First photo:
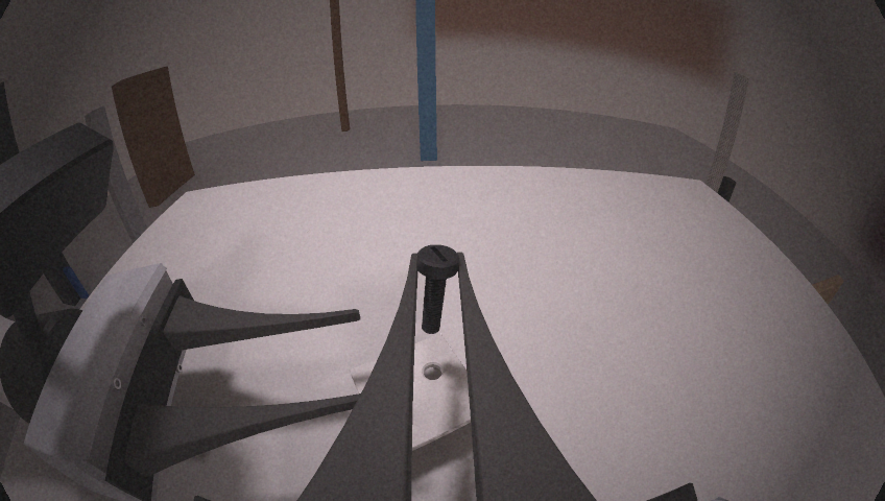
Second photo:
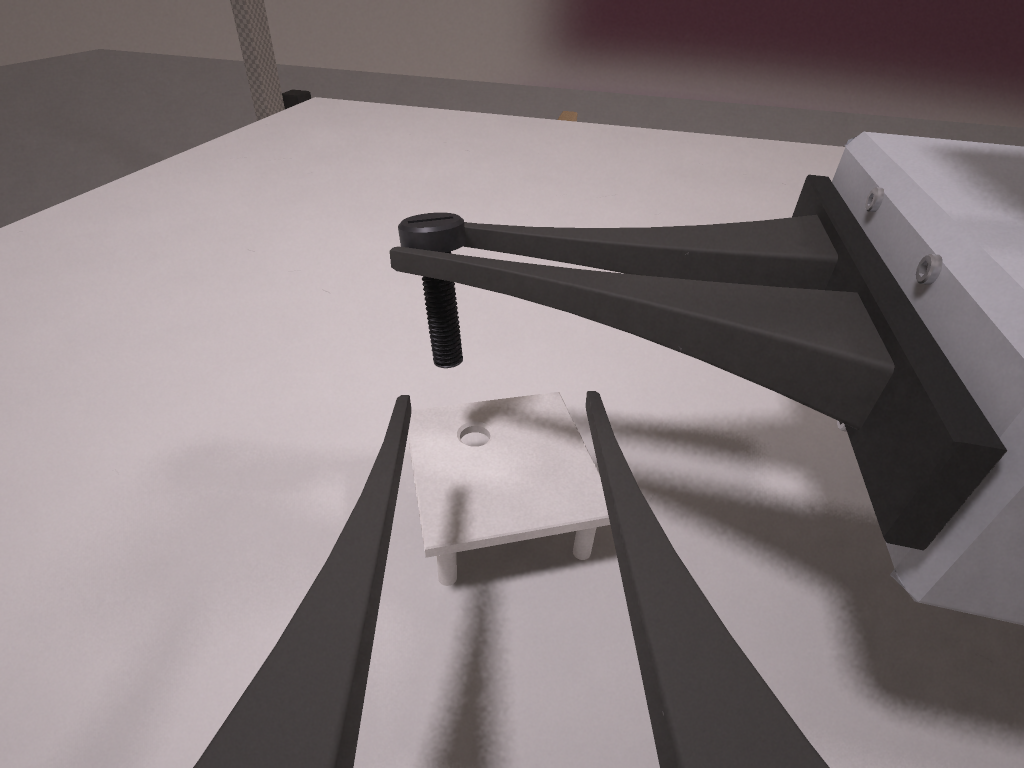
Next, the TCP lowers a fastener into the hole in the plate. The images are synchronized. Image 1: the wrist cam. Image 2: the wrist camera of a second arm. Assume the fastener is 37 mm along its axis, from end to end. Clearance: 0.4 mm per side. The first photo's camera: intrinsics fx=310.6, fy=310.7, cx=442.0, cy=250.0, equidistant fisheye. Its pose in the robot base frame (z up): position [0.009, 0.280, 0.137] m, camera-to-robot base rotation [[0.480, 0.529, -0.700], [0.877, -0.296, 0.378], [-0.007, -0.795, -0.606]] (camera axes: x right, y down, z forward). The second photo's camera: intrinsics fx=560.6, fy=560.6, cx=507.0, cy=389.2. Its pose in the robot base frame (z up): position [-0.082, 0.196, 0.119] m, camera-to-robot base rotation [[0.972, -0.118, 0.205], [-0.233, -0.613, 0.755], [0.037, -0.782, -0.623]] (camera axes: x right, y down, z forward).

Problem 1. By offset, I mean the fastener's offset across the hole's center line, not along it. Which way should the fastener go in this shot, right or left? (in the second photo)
It should go right.
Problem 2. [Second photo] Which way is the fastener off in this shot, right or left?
It's off to the left.
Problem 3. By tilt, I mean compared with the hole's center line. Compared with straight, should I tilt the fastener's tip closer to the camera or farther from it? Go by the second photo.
Farther from the camera.
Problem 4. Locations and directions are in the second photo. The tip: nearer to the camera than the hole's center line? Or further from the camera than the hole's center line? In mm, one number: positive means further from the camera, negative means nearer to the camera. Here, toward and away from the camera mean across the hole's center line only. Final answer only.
2
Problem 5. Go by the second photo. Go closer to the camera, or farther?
Closer.
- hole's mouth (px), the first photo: (432, 371)
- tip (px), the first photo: (430, 328)
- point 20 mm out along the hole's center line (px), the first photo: (431, 347)
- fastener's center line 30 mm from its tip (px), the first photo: (437, 269)
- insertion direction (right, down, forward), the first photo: [0.01, 0.80, 0.61]
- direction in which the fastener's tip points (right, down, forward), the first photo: [-0.10, 0.86, 0.50]
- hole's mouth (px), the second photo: (475, 433)
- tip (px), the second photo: (448, 361)
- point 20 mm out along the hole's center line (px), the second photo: (475, 378)
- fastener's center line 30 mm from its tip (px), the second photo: (434, 248)
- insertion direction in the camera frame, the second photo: [-0.04, 0.78, 0.62]
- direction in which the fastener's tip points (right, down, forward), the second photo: [0.06, 0.86, 0.51]
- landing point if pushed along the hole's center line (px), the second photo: (450, 429)
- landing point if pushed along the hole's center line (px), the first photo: (432, 358)
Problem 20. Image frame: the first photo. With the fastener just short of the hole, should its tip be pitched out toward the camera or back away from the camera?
Back away from the camera
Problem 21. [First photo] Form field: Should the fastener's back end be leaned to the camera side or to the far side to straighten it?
The back end should be leaned 7° to the camera side.
